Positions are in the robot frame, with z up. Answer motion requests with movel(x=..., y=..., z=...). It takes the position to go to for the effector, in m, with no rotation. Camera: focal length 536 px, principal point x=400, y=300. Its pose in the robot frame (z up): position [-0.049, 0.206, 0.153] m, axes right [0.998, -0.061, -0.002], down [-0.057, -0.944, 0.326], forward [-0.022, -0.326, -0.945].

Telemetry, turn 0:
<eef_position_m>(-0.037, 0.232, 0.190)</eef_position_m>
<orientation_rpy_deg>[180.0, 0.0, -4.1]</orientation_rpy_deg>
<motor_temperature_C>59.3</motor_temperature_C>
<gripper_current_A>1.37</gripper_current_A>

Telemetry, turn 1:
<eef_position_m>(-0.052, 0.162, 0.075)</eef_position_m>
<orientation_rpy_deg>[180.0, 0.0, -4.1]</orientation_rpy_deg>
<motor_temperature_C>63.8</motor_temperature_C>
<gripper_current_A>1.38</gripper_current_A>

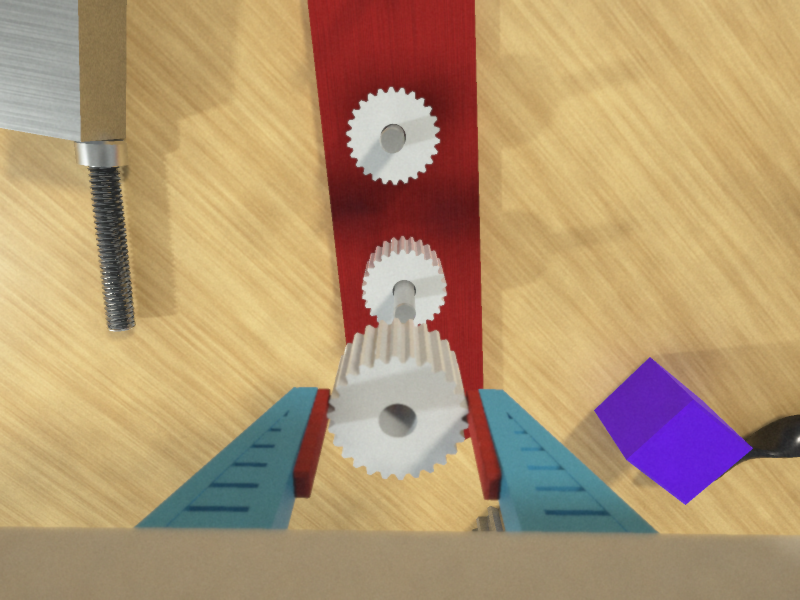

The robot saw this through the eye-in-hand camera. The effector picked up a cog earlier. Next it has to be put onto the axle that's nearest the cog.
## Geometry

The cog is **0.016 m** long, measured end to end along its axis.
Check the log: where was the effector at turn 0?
(-0.037, 0.232, 0.190)

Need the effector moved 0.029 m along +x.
movel(x=-0.023, y=0.162, z=0.075)

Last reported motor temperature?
63.8 C

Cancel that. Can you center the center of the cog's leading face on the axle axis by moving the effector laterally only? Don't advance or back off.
movel(x=-0.051, y=0.164, z=0.075)
